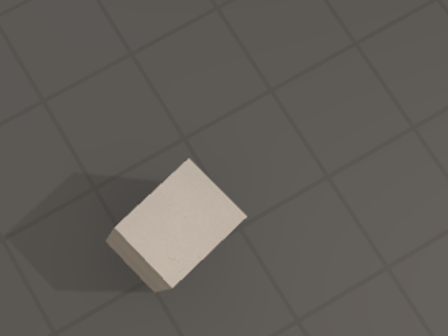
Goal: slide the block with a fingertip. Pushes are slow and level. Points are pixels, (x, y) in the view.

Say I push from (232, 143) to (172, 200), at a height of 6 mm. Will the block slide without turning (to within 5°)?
No
